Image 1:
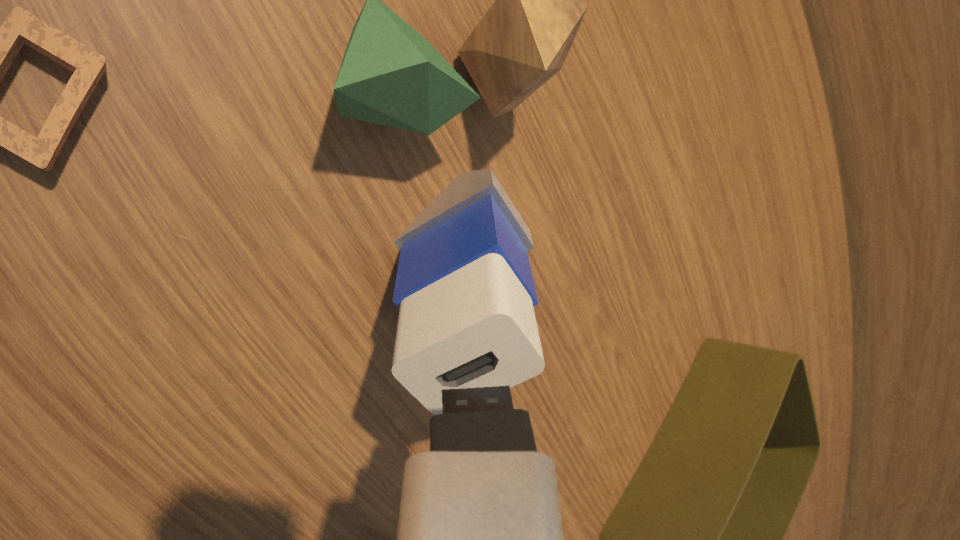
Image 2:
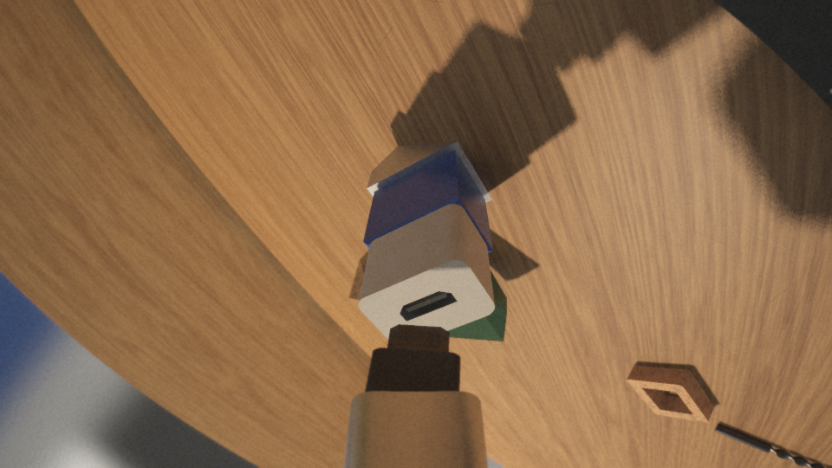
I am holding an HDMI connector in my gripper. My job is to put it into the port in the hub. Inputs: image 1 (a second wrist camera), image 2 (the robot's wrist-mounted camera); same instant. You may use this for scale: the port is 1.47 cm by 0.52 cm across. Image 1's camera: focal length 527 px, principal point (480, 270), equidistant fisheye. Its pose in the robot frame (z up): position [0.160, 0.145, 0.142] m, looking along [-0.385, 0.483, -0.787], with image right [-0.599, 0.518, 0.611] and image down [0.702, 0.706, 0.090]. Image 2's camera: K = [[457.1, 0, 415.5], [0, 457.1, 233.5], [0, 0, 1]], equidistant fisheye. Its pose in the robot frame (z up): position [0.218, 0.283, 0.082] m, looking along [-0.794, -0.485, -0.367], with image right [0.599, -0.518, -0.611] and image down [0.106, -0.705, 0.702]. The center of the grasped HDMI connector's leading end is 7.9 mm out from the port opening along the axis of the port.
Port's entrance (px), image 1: (468, 371)
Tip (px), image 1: (475, 394)
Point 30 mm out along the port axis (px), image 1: (472, 484)
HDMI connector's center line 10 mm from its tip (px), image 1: (479, 430)
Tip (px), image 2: (419, 331)
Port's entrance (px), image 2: (426, 305)
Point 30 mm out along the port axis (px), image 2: (422, 408)
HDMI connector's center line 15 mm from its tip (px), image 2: (414, 383)
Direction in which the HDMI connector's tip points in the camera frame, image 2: [0.09, -0.61, 0.79]
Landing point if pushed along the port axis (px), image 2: (421, 307)
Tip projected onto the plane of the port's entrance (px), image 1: (474, 368)
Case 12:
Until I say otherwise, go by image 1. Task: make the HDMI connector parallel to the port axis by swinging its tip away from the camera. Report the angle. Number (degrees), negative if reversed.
-2
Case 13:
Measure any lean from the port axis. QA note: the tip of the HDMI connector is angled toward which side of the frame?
Left
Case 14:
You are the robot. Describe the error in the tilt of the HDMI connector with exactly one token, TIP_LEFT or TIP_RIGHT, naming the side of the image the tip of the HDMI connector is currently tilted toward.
TIP_LEFT
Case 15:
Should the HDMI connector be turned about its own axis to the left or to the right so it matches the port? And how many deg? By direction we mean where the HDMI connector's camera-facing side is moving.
Left, 31°
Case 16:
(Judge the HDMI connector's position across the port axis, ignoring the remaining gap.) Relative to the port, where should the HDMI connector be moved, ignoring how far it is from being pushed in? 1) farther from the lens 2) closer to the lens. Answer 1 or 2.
1
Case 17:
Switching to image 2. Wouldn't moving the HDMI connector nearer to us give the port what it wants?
Yes
